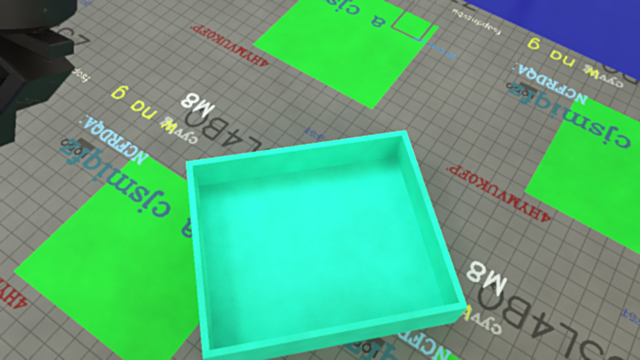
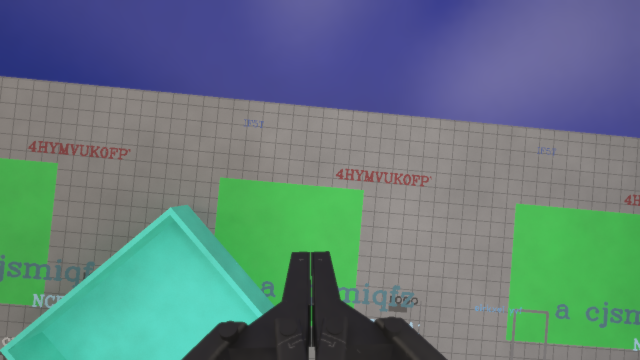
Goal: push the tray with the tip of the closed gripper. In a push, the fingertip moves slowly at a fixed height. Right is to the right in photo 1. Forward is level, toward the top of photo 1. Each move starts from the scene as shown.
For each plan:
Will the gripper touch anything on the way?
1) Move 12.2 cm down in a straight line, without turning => No
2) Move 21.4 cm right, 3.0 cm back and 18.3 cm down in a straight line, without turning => Yes
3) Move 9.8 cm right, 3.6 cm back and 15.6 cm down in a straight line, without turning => Yes
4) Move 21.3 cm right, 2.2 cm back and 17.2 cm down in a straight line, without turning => Yes
